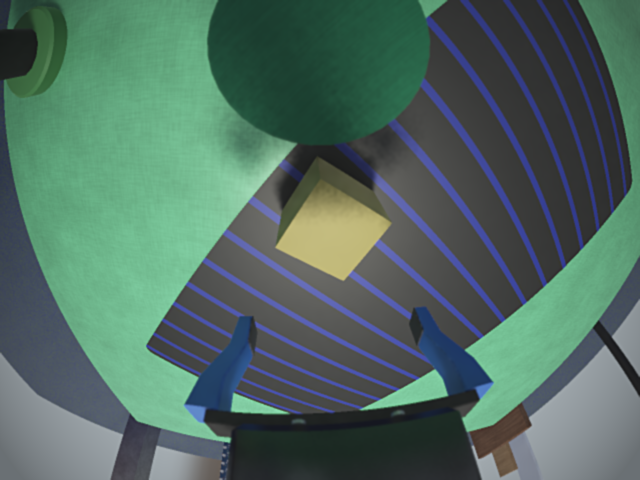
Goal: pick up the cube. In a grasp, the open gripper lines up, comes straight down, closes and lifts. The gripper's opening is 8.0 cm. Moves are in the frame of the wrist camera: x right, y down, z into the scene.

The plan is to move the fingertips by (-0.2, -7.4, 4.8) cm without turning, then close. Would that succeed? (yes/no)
no

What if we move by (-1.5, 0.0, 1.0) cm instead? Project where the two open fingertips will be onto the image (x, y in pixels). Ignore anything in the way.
(232, 317) and (378, 312)

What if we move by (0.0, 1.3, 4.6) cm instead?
(271, 322) and (389, 316)
